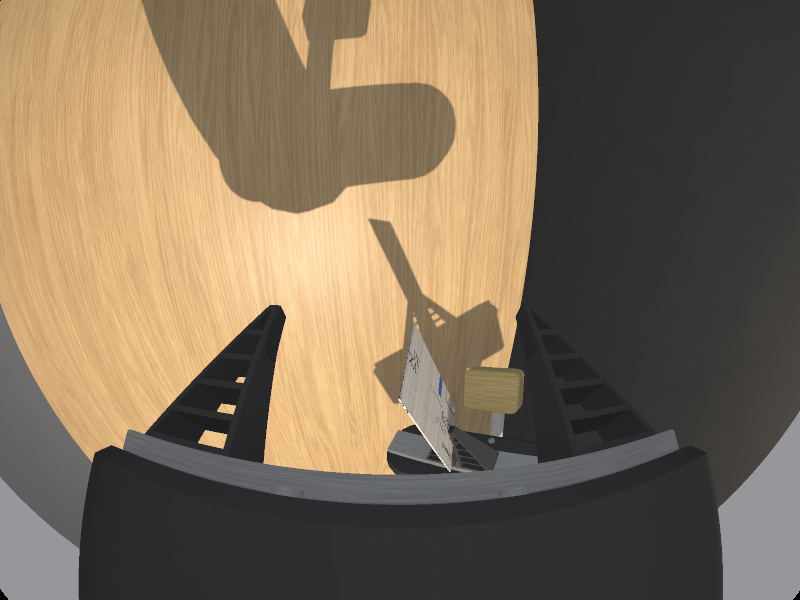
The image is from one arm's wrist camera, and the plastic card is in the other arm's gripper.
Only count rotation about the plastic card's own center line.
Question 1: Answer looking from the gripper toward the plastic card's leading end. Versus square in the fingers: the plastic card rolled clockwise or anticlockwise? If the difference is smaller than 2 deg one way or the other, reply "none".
clockwise
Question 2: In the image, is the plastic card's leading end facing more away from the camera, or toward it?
toward
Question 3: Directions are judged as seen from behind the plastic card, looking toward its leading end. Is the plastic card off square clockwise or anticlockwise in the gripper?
clockwise
